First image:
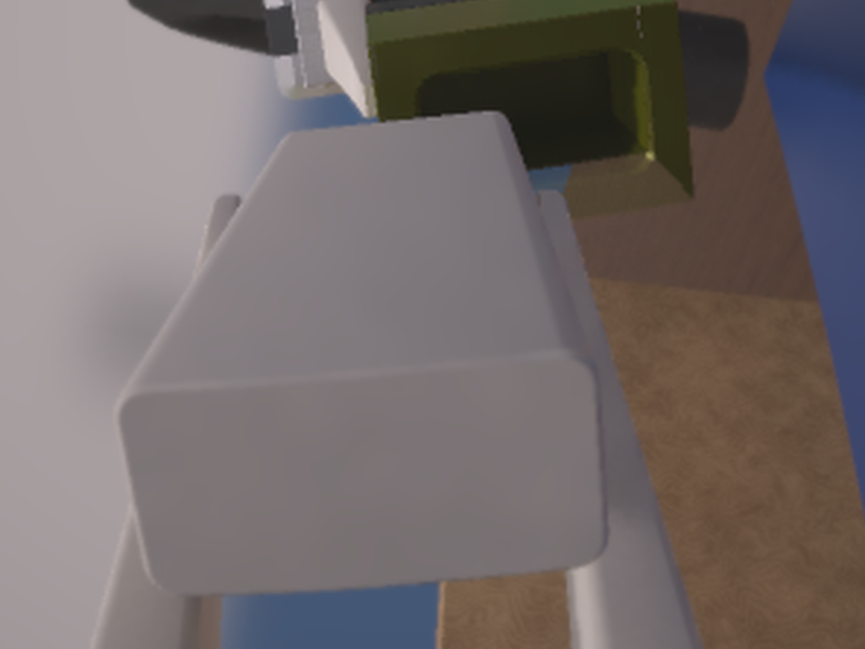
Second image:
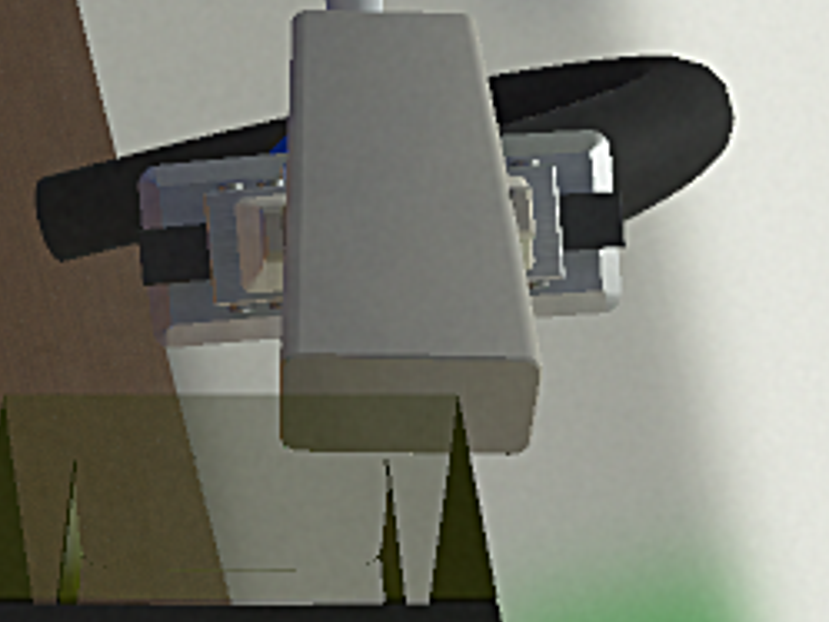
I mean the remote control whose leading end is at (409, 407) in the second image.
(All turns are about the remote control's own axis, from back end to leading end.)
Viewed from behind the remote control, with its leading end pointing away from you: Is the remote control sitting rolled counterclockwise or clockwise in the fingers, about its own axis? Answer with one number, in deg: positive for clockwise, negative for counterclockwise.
-5.5
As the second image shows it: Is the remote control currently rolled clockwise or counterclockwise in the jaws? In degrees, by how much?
5.5 deg clockwise
